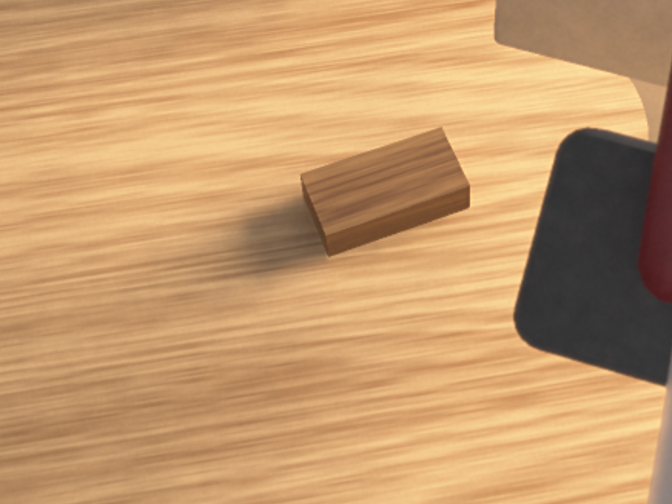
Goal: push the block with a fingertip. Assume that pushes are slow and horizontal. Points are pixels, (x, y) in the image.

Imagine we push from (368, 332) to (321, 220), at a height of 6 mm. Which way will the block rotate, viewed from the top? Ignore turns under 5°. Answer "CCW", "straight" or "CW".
CW
